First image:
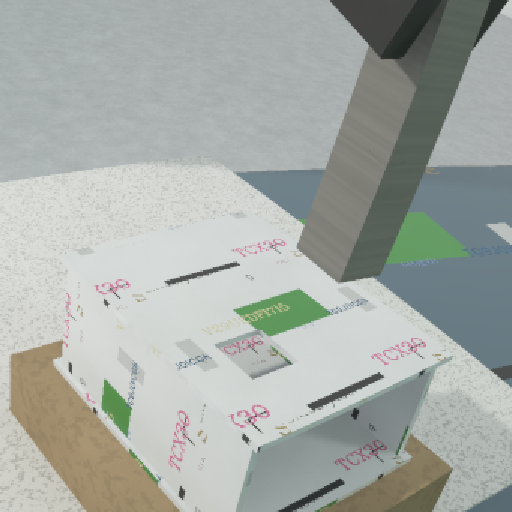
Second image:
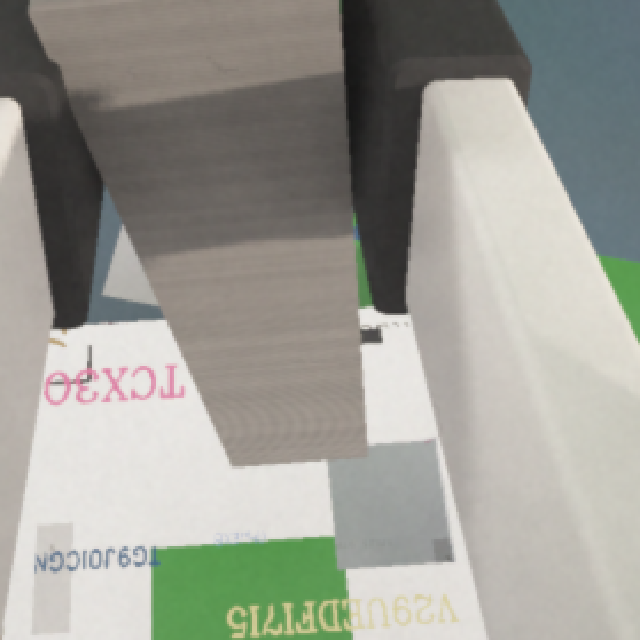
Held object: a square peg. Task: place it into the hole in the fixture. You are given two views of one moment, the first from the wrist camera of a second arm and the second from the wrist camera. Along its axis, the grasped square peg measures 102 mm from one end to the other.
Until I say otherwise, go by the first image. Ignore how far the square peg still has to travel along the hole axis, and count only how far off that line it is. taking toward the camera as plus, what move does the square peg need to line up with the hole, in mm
+7 mm
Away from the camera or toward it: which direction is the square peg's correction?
Toward the camera.
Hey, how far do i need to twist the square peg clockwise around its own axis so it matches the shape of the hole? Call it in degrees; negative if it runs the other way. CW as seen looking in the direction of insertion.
-1
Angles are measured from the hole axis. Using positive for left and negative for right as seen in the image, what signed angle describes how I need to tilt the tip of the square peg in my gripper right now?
-7°
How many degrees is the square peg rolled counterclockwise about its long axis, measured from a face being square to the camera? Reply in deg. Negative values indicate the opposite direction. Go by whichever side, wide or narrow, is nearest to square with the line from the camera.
-34
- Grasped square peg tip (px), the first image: (338, 262)
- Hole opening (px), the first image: (256, 353)
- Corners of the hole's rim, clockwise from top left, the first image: (213, 344), (259, 328), (298, 361), (252, 379)
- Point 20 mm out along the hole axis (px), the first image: (268, 301)
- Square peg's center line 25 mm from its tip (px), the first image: (367, 190)
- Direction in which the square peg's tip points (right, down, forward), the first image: [-0.22, 0.82, 0.53]
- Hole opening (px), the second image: (388, 501)
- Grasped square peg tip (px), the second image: (295, 394)
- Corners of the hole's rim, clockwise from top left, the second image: (325, 444), (436, 436), (456, 561), (337, 570)
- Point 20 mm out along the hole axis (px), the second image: (404, 477)
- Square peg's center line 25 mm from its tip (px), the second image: (280, 328)
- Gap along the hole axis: 35 mm
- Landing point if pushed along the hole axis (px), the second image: (287, 448)
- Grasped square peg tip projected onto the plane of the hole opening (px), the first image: (312, 355)
